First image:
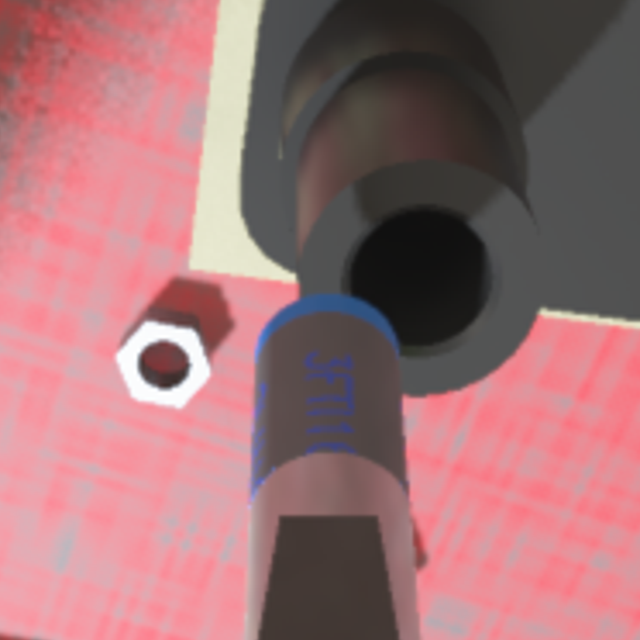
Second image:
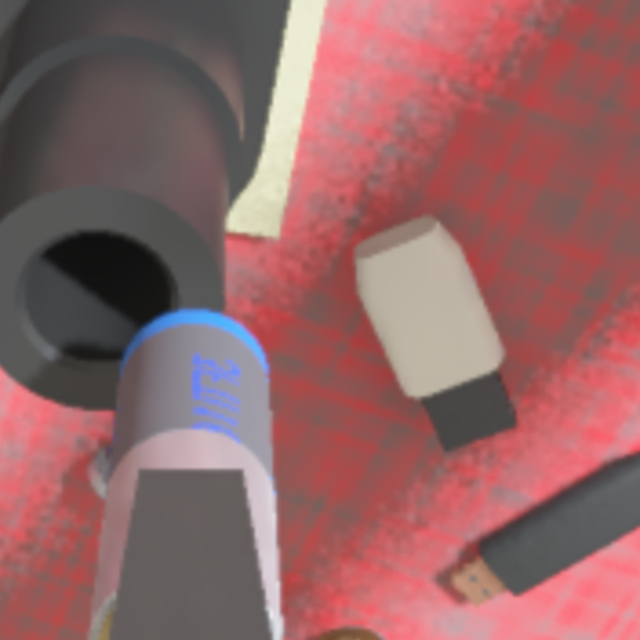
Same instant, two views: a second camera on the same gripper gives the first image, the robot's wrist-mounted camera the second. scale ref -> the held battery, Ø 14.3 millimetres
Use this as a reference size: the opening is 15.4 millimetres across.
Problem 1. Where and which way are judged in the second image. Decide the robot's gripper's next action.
Tilt the held battery's back end 8° away from the camera, pivoting on its tip. Shift the held battery 1.0 cm left and 0.2 cm away from the camera. Then guide it straight in.
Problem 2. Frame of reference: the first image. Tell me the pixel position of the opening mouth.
(421, 283)
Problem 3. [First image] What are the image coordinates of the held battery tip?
(326, 355)
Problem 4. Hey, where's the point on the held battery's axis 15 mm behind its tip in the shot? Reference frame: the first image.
(328, 442)
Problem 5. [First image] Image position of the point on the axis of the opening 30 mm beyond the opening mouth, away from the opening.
(442, 405)
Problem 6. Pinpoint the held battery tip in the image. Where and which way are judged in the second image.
(194, 378)
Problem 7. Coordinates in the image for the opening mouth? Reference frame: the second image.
(97, 303)
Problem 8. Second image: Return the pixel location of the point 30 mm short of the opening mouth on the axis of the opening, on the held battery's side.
(77, 466)
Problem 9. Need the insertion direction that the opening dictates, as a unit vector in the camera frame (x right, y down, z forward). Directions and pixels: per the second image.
[0.05, -0.62, 0.78]
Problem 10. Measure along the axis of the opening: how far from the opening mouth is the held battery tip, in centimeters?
1.6 cm
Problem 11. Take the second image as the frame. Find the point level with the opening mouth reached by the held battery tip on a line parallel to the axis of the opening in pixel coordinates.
(197, 295)
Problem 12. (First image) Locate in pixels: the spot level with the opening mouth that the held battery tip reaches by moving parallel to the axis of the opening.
(324, 293)
